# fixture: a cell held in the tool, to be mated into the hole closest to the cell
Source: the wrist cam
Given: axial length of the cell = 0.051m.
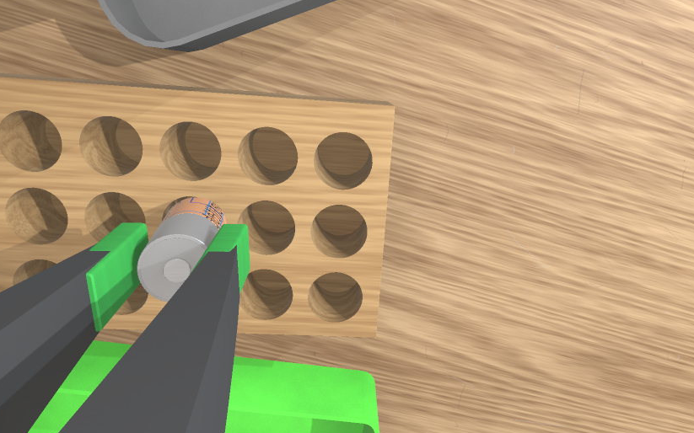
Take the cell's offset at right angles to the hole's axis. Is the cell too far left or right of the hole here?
right

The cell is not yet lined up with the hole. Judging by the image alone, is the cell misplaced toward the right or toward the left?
Toward the right

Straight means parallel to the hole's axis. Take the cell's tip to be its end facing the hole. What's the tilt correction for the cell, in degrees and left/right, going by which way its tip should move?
9.8° right

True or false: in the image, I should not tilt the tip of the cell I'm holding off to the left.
True

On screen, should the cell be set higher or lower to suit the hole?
lower

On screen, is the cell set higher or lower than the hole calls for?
higher
